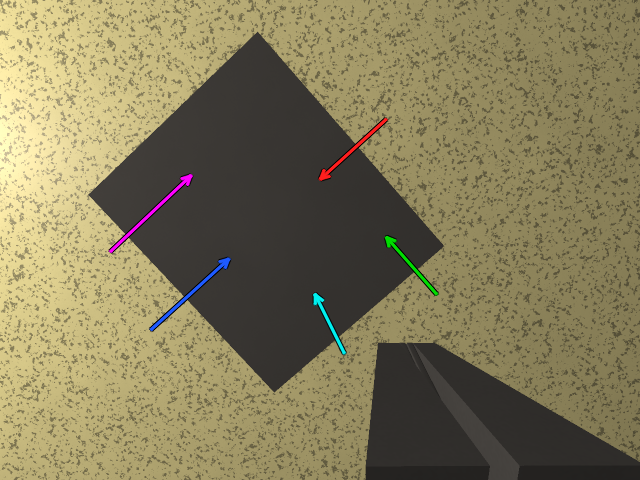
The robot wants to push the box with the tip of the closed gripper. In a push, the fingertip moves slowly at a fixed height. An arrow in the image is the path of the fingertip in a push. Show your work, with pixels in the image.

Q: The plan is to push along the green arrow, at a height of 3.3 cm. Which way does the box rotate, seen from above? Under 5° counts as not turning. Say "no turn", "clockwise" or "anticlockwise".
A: Center of mass: [274, 219]
Path: [436, 293] to [386, 237]
Looking along the push, its line passes 4.5 cm right of the center of mass.
Pushing on the right turns it counterclockwise.
Answer: anticlockwise
